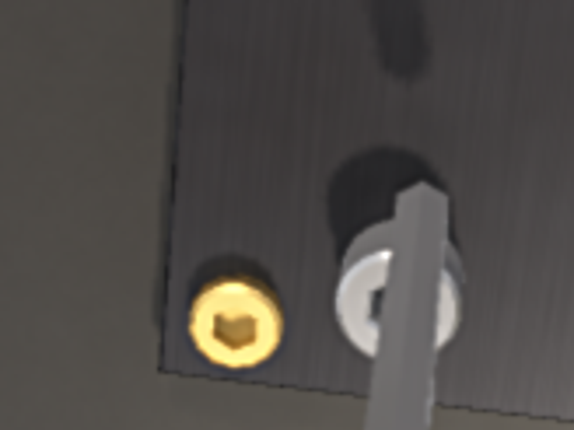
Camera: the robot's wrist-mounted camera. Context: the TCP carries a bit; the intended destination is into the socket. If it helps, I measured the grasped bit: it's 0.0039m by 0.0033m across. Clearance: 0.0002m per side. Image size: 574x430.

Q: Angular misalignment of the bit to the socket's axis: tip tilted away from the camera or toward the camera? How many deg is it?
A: away, 2.6 degrees

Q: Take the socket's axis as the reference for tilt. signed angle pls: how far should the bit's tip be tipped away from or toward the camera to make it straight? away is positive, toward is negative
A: -2.6°

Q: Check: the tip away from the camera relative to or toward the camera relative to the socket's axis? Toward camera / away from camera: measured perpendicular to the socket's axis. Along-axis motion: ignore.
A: toward

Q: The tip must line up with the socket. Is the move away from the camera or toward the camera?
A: away

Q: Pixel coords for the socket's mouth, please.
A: (398, 310)

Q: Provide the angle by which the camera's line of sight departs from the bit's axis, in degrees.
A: 20.8 degrees

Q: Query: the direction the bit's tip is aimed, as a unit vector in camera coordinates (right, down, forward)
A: [0.02, -0.44, 0.90]

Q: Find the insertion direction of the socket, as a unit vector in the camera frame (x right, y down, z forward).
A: [0.02, -0.48, 0.88]

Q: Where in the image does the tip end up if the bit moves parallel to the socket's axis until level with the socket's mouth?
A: (423, 198)

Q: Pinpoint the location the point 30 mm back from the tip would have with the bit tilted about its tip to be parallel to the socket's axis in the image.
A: (399, 418)
